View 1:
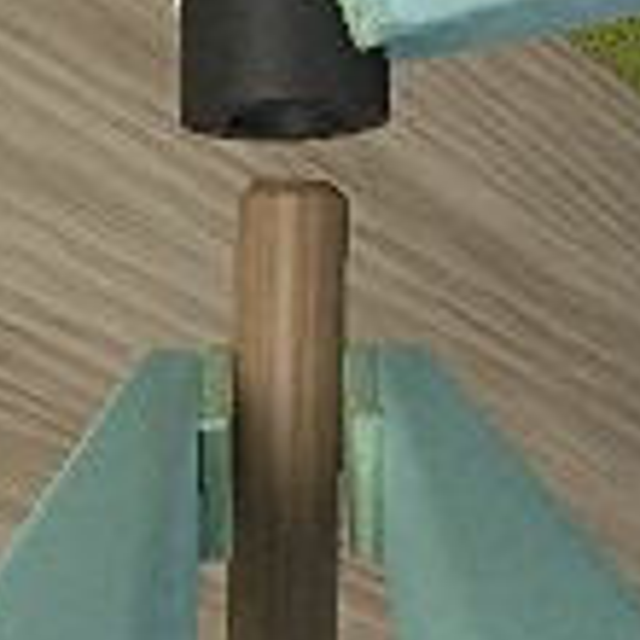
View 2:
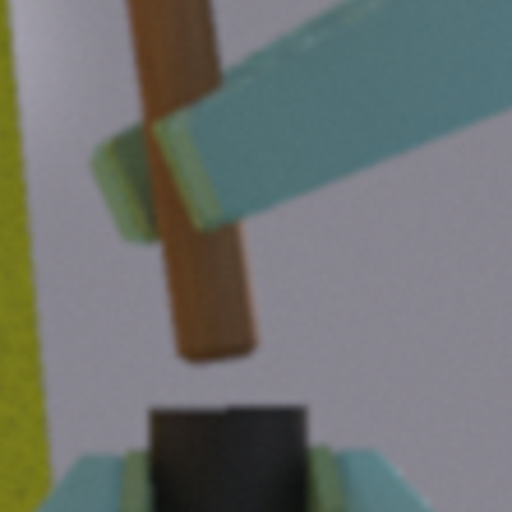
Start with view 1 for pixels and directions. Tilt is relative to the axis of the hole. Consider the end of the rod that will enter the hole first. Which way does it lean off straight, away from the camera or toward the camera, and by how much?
Toward the camera, 6.5°
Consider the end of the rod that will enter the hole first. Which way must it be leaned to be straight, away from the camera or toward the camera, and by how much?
Away from the camera, 6.5°
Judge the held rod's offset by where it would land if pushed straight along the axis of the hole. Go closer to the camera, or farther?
Closer.
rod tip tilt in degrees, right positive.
3.0
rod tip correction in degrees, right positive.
-3.0
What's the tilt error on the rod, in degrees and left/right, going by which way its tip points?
3.0° right
